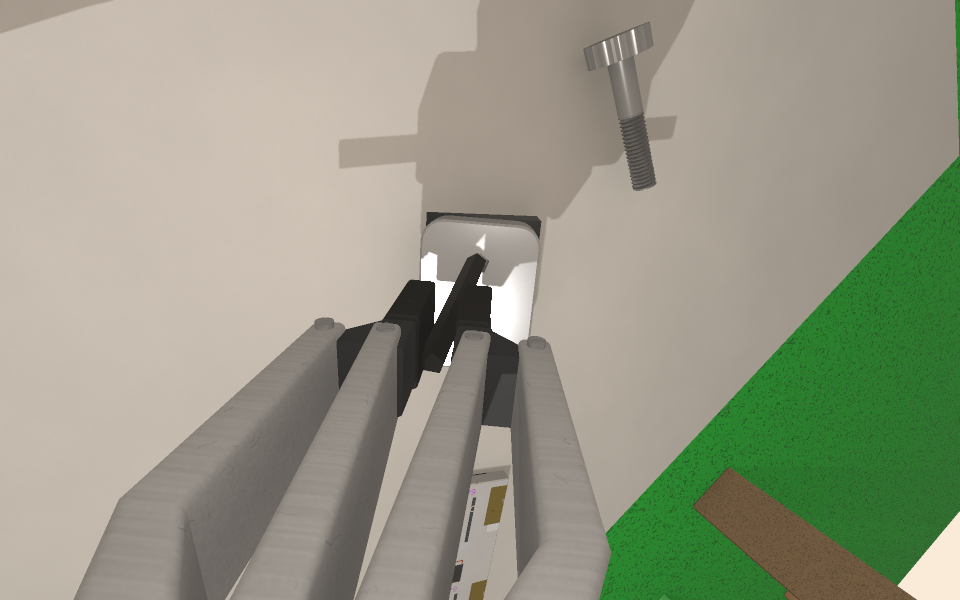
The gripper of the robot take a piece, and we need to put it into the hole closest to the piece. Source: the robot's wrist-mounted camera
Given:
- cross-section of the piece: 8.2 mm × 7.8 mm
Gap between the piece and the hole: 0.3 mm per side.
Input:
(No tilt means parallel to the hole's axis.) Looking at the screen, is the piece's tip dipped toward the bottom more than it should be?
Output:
No
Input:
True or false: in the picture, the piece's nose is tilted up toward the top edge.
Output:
True
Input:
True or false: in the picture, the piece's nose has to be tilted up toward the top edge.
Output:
False
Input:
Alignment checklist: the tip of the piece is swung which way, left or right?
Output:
right
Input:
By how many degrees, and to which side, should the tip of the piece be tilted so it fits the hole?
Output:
10° to the left
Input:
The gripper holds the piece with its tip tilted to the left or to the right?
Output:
The tip is tilted to the right.
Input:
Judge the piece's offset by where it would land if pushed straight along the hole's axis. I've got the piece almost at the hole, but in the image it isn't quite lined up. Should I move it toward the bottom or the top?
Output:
bottom
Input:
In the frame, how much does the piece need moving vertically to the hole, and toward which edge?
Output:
1.4 mm, toward the bottom edge
